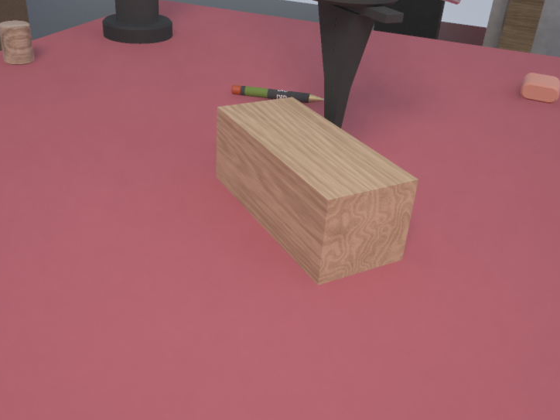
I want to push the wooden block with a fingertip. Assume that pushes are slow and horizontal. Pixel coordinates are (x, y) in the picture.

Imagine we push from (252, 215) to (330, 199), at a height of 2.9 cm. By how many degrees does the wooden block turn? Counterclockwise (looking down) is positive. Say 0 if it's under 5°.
22

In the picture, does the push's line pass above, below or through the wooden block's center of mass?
Below it

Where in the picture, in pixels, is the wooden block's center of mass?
(303, 178)

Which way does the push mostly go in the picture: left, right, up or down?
right
